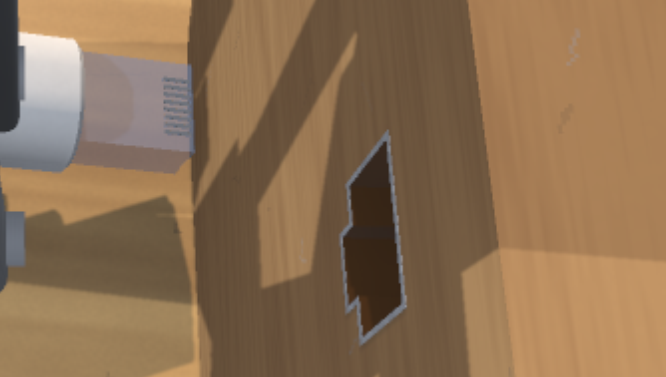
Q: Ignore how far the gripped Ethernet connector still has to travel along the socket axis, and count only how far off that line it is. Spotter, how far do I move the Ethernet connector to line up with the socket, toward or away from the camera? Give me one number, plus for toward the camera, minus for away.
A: +60 mm

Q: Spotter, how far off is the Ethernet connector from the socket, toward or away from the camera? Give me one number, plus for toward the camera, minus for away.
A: -60 mm

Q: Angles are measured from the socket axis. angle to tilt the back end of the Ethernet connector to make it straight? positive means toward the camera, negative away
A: -10°

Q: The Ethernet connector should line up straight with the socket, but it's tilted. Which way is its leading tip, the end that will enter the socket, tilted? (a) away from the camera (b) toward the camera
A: a

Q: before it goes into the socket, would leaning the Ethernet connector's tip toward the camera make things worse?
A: no

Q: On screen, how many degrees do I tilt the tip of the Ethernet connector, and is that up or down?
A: 4°, up

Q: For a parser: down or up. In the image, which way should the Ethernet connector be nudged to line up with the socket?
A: down

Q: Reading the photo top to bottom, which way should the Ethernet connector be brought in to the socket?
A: Toward the bottom

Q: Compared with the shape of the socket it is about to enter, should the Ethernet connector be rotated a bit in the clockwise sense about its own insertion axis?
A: No
